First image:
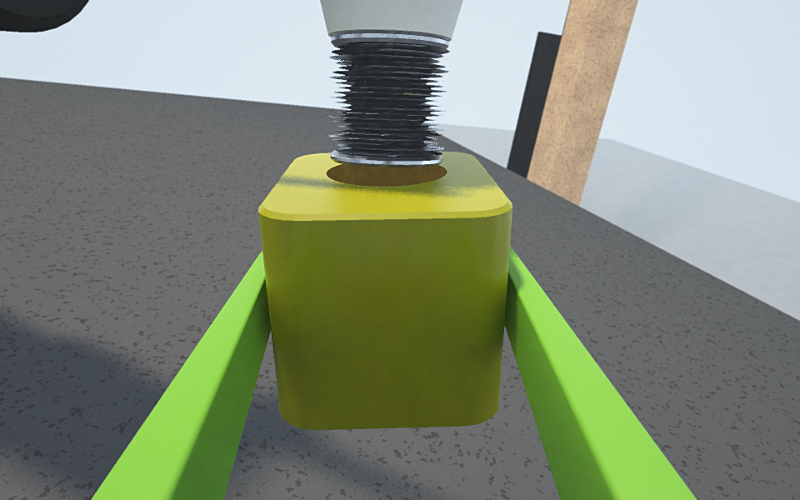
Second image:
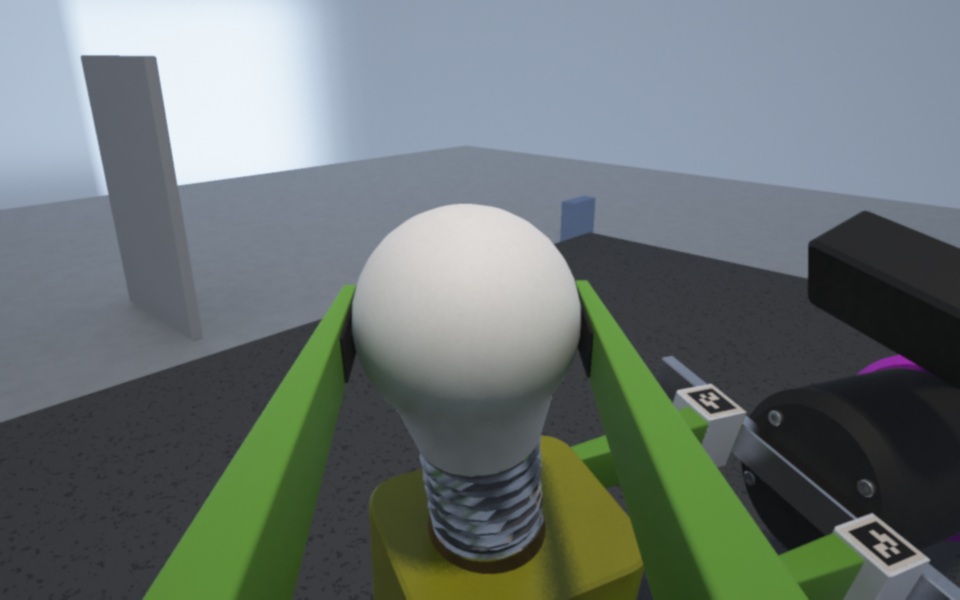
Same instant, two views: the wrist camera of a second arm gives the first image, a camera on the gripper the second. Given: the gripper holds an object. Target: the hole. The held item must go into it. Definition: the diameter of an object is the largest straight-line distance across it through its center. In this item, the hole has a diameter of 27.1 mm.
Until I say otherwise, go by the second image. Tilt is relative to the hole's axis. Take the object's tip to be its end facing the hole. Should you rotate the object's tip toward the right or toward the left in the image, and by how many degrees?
Toward the left, 7°
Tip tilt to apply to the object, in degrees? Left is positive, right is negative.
+7°
